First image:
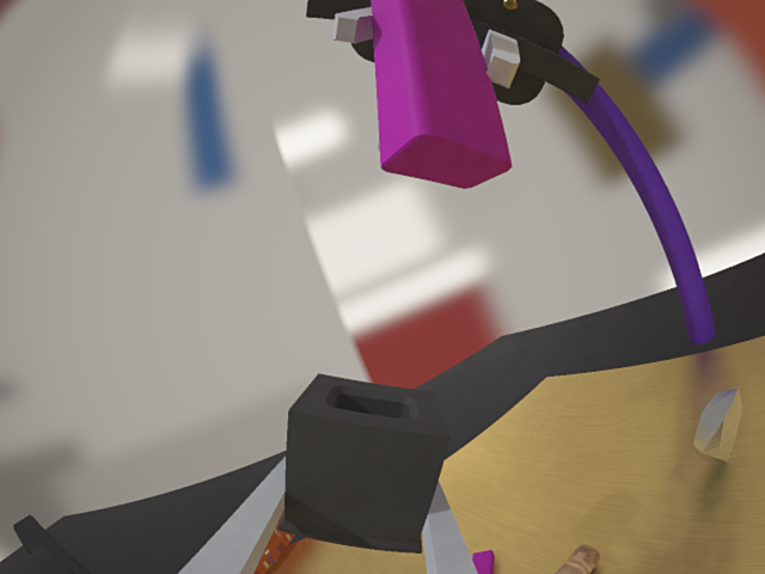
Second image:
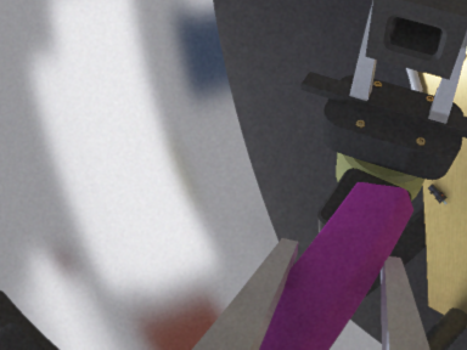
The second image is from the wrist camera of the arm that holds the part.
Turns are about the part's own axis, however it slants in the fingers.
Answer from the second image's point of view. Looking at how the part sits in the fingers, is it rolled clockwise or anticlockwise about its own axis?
Anticlockwise
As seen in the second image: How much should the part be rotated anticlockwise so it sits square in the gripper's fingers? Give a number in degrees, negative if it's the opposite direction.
-27.7
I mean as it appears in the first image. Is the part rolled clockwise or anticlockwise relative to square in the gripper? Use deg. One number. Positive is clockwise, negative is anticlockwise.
27.7
